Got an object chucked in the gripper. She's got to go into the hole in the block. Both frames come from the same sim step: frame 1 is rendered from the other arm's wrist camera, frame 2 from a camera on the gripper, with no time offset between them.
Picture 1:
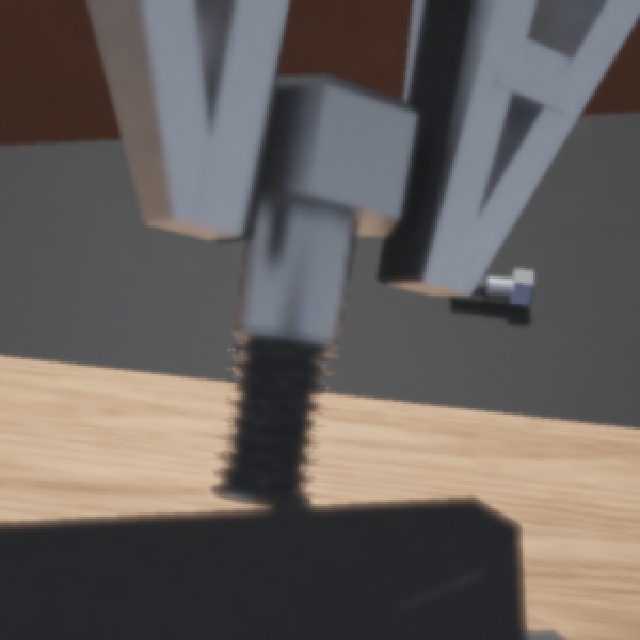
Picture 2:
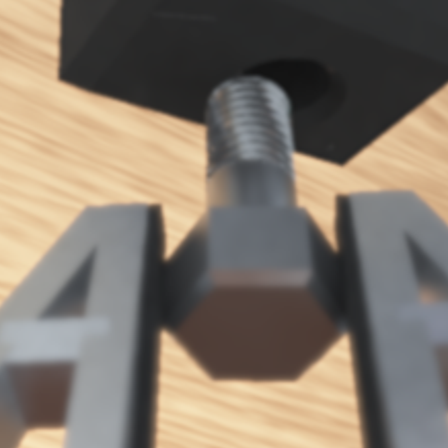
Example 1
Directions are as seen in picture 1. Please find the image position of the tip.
x=260, y=501
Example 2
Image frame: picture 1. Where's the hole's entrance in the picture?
x=208, y=533
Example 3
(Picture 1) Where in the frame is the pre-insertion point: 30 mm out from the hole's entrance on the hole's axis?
x=188, y=135
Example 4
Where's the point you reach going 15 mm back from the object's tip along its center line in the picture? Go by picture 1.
x=292, y=293
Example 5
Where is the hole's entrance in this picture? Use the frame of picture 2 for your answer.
x=284, y=97
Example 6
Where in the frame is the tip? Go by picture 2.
x=247, y=108
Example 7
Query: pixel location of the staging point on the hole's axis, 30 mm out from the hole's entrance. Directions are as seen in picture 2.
x=316, y=396
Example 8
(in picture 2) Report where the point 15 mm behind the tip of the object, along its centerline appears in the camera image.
x=252, y=218
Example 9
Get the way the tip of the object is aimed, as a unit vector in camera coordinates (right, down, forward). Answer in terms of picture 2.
[0.00, -0.67, 0.74]
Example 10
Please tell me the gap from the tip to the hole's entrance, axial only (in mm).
2.2
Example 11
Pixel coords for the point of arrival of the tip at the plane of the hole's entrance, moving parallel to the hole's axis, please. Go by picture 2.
x=246, y=89
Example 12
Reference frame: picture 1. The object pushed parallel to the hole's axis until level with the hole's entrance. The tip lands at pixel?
x=262, y=531
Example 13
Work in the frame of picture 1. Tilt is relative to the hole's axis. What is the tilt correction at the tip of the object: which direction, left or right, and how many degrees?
Right, 11°
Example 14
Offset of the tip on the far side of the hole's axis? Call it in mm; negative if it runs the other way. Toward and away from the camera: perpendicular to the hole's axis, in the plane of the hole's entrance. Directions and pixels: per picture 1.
0.5
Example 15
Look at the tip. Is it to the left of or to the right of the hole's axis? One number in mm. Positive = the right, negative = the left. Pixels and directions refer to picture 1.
4.0
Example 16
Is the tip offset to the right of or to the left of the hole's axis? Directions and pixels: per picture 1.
Right
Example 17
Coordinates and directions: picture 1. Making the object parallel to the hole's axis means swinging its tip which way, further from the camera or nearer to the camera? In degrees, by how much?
14 degrees nearer
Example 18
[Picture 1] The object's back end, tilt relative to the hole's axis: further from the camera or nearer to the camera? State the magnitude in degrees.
14 degrees nearer
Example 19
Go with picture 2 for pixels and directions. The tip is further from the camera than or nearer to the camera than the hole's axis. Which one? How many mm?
1.9 mm nearer
